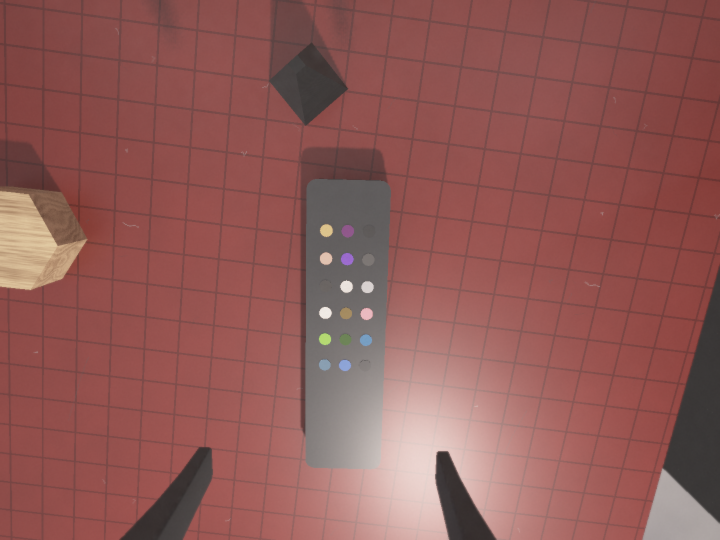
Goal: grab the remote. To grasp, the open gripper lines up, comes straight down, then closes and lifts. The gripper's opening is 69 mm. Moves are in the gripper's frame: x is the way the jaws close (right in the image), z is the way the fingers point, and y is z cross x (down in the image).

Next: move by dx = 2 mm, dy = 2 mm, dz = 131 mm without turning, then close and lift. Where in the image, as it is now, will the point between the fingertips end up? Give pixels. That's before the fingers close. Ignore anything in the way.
[345, 333]

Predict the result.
The fingers miss it, and close on air.
